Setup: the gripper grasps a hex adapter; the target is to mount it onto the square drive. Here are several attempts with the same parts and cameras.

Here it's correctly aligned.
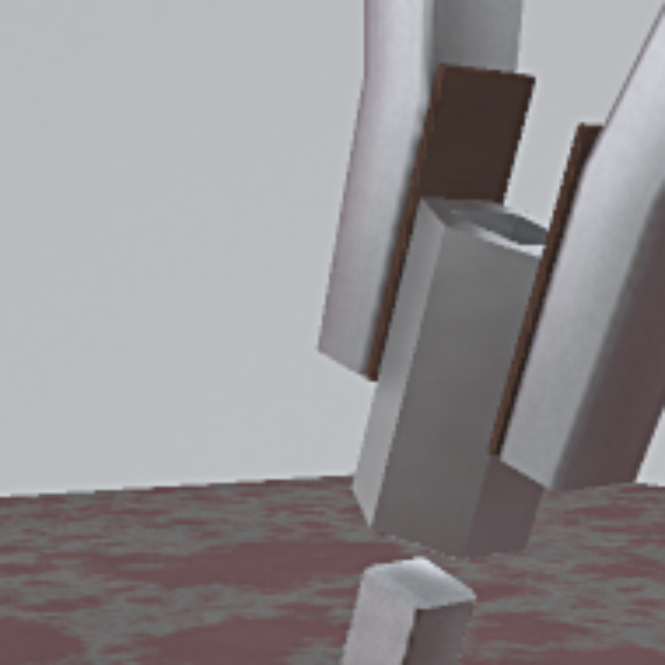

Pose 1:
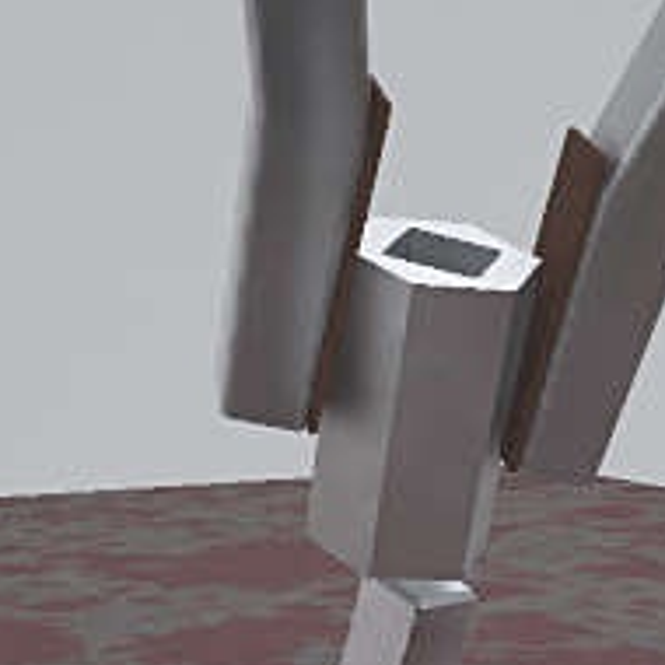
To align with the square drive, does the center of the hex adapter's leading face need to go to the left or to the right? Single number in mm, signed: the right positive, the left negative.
+3.7
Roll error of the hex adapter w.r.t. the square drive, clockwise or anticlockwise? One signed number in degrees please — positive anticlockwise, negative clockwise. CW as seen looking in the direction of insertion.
+30
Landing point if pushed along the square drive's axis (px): (388, 574)
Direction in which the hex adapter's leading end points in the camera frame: [-0.16, 0.80, 0.57]

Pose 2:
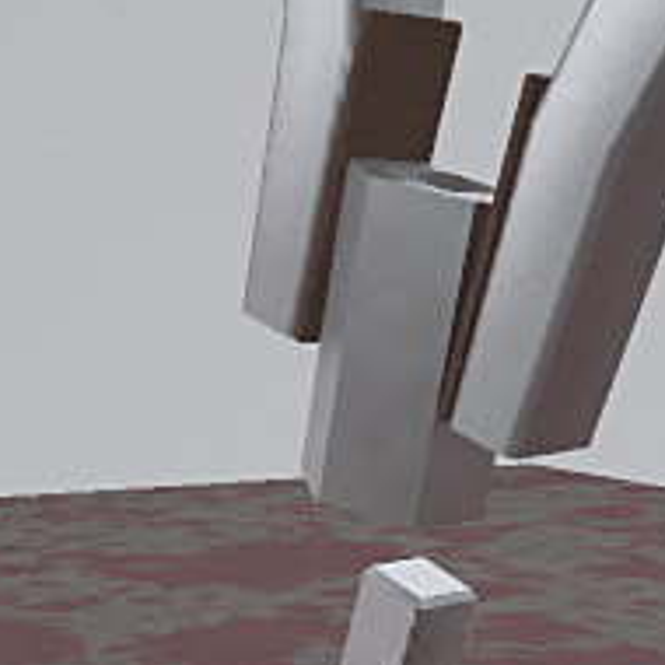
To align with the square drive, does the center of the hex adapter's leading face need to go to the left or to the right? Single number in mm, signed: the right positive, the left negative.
+5.5
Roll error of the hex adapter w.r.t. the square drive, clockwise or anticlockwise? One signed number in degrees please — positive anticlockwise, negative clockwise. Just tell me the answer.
-1
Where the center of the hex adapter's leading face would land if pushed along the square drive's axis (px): (368, 585)
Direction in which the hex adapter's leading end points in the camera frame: [-0.19, 0.88, 0.43]

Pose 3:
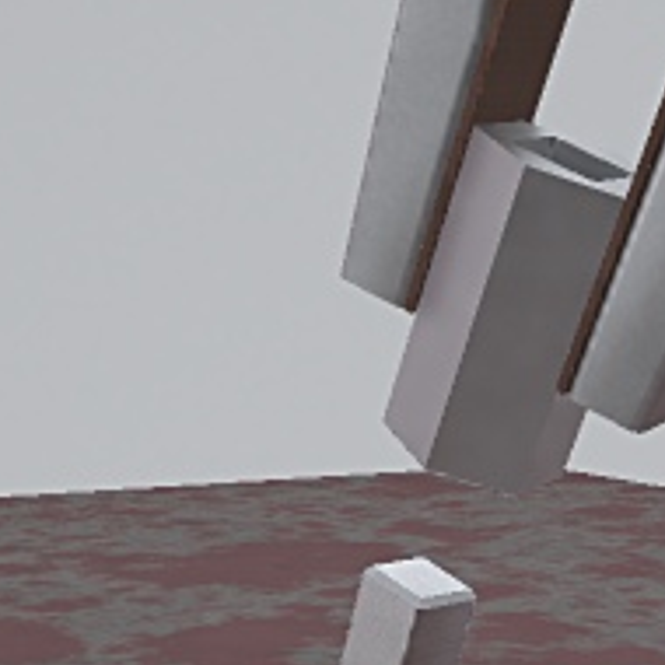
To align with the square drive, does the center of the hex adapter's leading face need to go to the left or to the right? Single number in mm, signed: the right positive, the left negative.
-1.7
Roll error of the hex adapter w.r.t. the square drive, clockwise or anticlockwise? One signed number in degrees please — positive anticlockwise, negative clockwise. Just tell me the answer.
+15
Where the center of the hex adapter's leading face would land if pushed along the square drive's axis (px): (438, 575)
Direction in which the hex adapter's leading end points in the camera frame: [-0.30, 0.79, 0.53]

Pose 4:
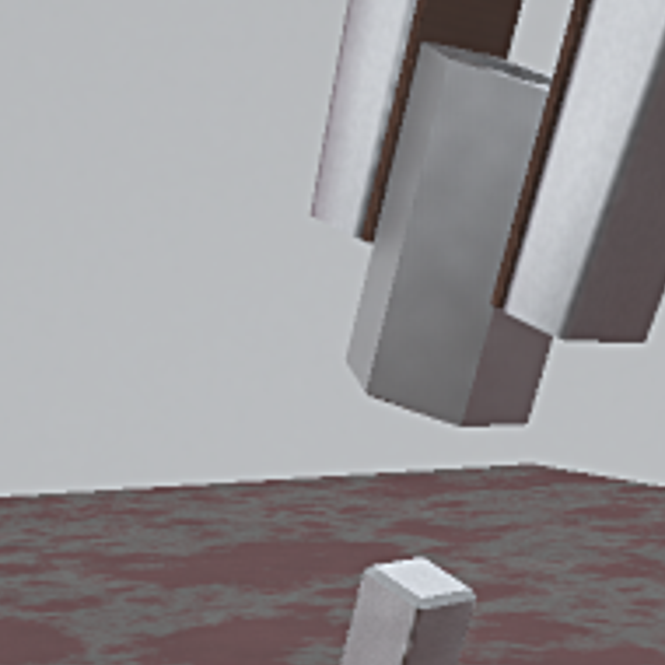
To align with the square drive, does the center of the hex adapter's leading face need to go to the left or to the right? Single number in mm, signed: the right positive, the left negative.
+3.6
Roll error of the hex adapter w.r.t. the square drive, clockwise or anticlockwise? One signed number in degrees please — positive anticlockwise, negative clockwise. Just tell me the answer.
0
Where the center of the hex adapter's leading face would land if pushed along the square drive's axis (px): (388, 575)
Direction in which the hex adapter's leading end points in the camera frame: [-0.26, 0.86, 0.45]

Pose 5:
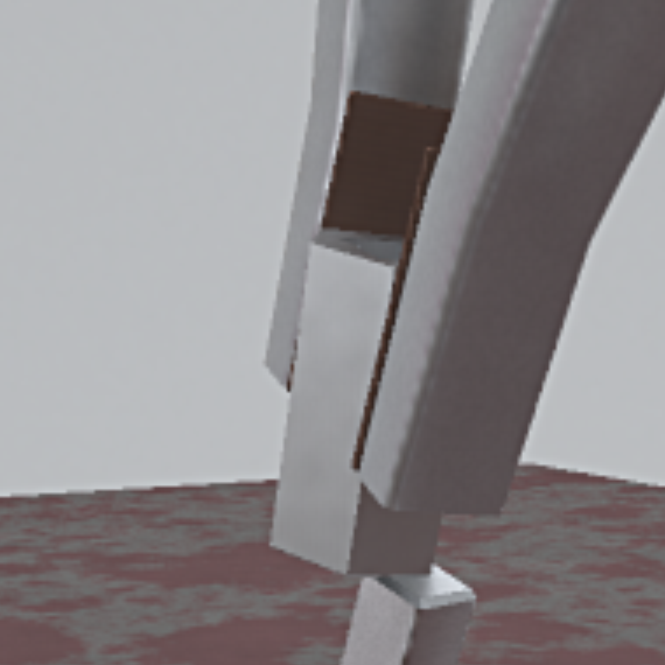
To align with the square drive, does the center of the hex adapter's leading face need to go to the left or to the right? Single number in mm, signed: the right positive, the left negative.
+8.0
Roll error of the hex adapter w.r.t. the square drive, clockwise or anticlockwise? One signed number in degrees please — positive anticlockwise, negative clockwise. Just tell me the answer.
-17
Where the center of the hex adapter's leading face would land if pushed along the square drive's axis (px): (351, 559)
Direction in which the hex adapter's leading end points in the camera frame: [-0.18, 0.89, 0.42]

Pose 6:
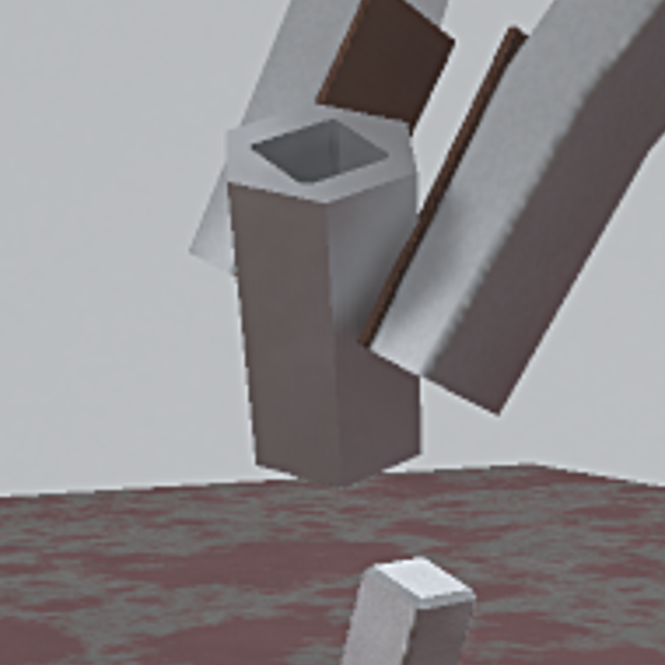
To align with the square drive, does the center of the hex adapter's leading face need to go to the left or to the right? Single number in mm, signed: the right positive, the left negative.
+12.8
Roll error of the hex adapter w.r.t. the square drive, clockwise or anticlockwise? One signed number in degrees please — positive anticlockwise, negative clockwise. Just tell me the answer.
-6
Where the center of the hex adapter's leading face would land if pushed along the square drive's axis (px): (312, 538)
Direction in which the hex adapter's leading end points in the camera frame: [-0.01, 0.70, 0.72]

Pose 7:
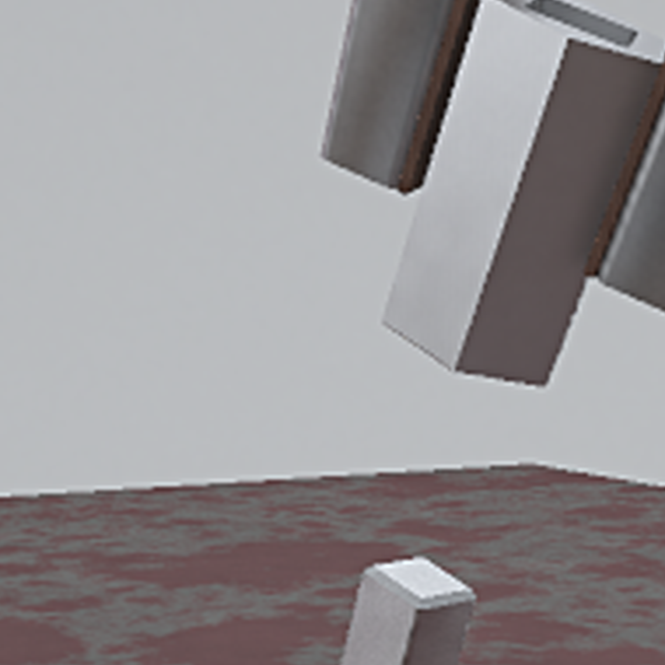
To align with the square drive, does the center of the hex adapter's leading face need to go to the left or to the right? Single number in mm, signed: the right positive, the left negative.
+1.3
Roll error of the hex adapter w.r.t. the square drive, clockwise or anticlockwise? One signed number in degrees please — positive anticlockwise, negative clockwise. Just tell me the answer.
+35
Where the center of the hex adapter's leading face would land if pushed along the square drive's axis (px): (408, 580)
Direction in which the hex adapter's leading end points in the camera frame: [-0.31, 0.78, 0.55]
